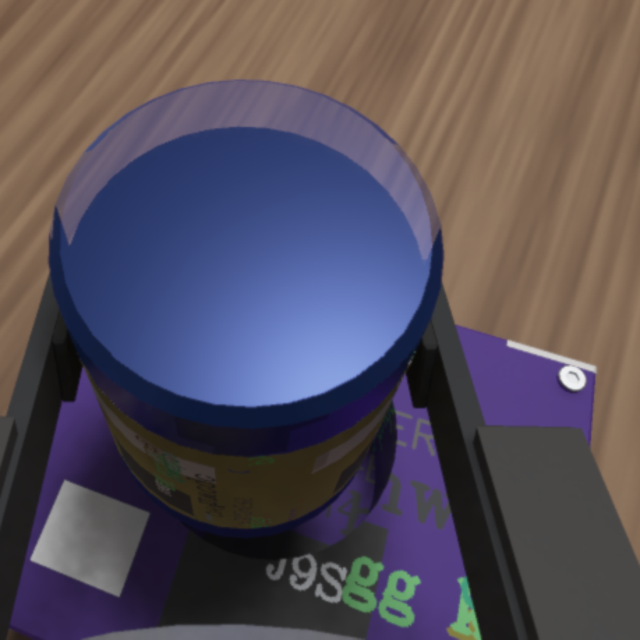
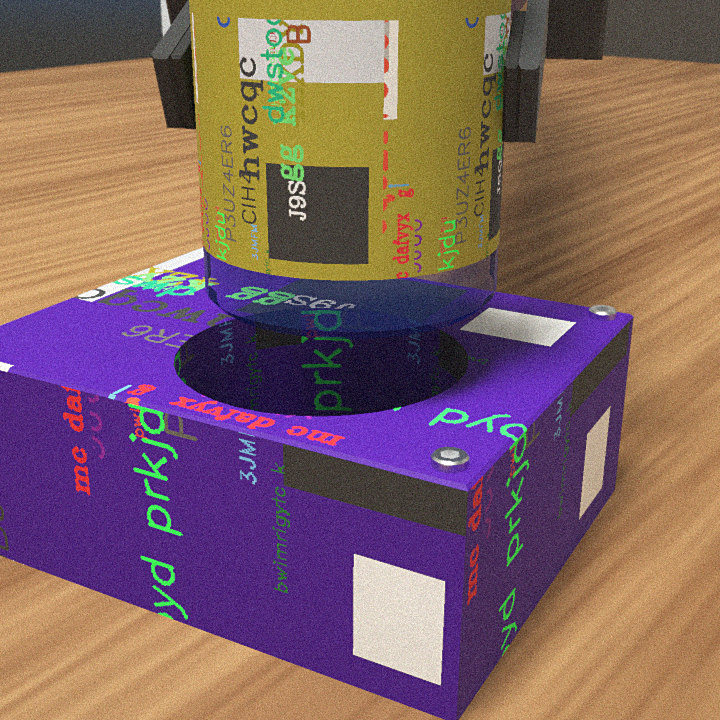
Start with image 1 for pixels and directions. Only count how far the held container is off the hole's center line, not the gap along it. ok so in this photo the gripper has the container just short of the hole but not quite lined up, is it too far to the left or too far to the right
too far to the left
